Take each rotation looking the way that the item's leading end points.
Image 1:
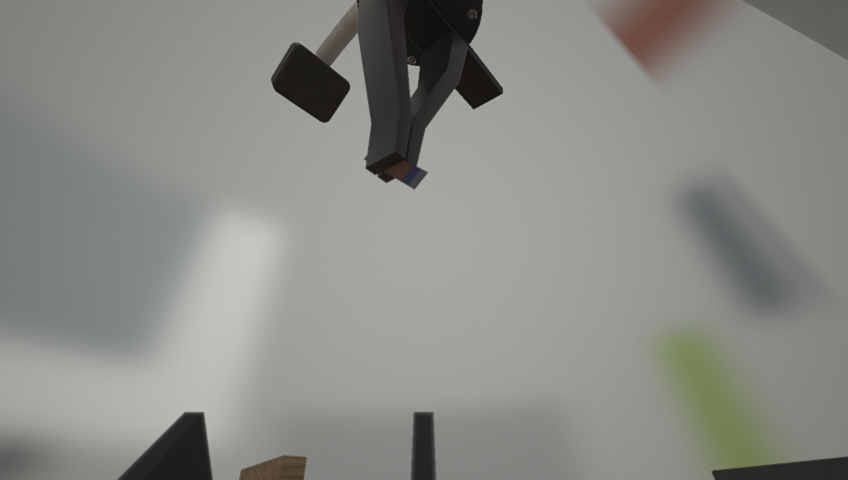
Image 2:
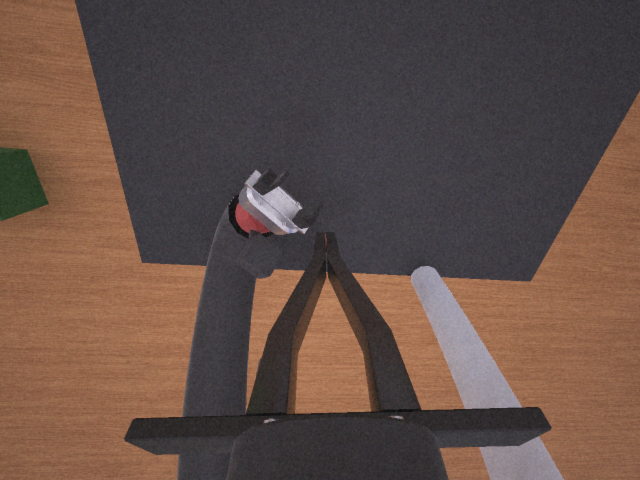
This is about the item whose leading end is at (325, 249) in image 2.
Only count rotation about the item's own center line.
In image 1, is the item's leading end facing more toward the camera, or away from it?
Toward
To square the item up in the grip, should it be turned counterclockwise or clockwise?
Clockwise
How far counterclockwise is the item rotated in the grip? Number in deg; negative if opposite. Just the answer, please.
5
